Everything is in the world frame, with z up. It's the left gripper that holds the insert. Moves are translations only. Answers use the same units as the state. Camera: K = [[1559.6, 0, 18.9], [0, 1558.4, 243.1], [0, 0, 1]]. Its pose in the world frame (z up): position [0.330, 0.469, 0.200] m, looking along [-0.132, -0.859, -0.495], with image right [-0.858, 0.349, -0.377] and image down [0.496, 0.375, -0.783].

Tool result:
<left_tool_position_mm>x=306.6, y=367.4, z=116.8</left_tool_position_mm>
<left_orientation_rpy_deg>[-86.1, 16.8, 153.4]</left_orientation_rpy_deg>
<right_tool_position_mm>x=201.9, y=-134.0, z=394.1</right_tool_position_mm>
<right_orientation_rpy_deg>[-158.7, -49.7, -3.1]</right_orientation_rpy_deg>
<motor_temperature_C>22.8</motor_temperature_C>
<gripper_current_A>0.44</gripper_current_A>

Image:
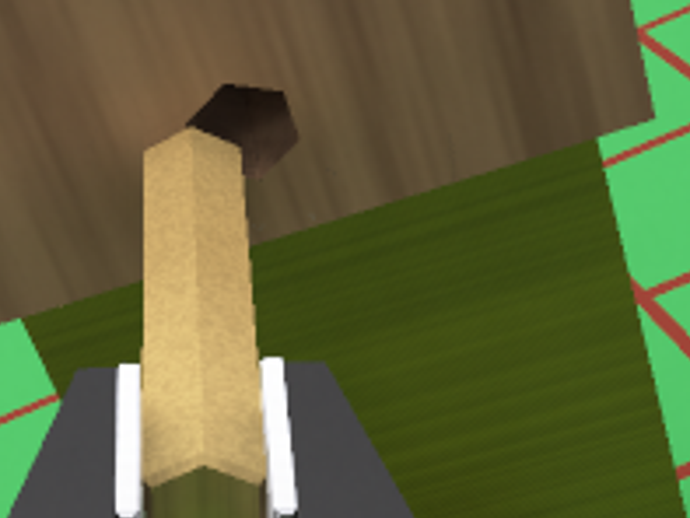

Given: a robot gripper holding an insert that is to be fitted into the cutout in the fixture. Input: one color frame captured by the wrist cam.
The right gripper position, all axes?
x=201.9, y=-134.0, z=394.1
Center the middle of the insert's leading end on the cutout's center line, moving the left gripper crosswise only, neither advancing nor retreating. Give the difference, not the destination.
x=-5.5, y=2.5, z=1.4
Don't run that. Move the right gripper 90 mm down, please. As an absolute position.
x=201.9, y=-134.0, z=304.1
